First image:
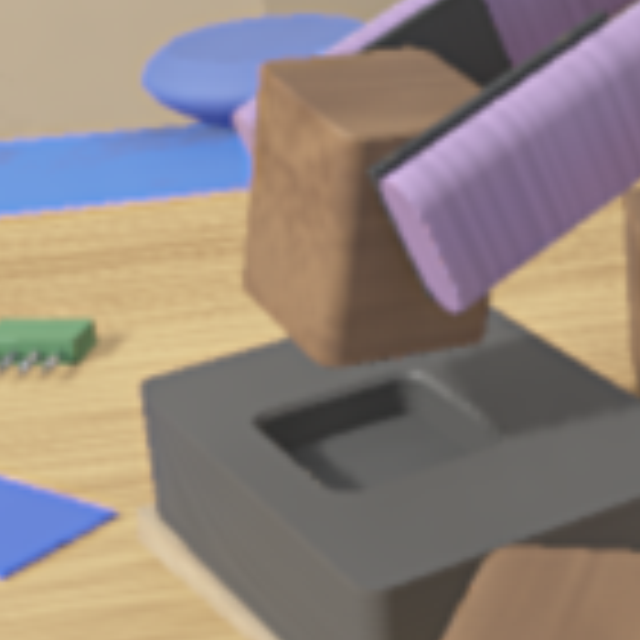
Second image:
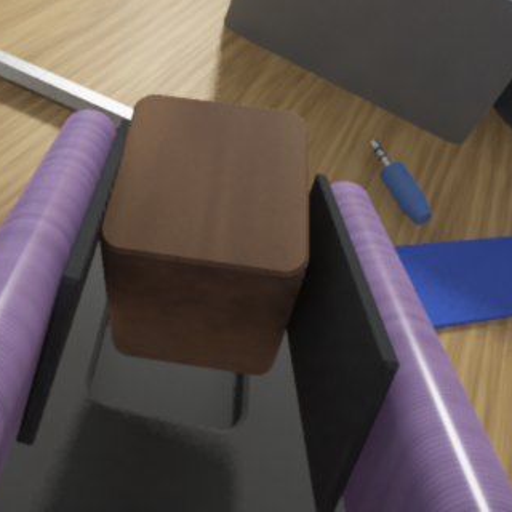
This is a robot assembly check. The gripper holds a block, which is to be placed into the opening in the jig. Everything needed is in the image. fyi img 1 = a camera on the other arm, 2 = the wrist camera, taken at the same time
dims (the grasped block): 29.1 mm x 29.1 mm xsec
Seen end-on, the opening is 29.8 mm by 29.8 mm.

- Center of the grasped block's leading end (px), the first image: [362, 313]
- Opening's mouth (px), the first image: [378, 427]
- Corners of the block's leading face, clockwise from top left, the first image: [238, 284], [396, 261], [488, 342], [325, 371]
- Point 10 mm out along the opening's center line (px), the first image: [374, 370]
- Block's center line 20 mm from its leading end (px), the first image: [376, 192]
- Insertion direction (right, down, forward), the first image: [0.02, 0.86, 0.51]
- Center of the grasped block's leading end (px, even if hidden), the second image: [201, 284]
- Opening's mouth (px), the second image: [176, 336]
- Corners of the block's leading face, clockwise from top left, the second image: [143, 209], [277, 227], [272, 375], [110, 351]
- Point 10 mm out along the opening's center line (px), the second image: [184, 310]
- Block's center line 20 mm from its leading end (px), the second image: [207, 227]
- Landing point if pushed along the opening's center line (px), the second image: [184, 336]
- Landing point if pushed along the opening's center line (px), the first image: [371, 424]
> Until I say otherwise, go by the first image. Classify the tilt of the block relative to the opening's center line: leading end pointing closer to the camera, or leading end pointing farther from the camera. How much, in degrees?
3° farther
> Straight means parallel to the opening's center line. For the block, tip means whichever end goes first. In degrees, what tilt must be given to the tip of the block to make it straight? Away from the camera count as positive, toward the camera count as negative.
-3°
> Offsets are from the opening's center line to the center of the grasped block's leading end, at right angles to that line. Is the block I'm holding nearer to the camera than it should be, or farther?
It's farther than it should be.
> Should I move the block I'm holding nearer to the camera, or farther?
I should move it nearer.
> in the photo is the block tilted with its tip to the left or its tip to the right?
left
